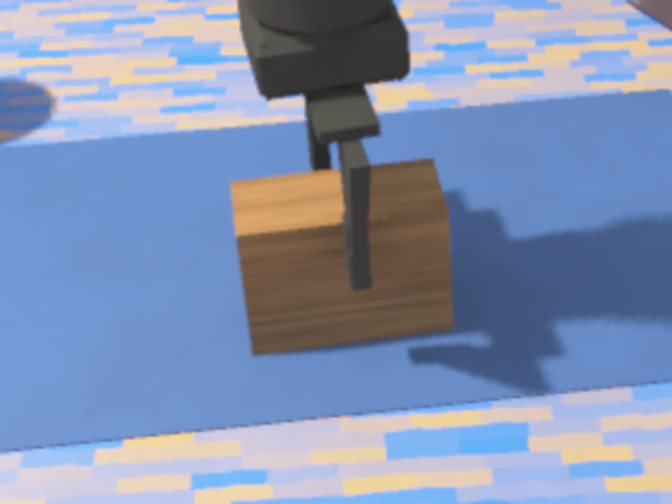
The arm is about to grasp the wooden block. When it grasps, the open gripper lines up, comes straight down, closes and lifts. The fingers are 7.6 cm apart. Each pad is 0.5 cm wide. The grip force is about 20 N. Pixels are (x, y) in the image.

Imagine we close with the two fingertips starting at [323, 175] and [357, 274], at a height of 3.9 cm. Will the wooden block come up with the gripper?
Yes
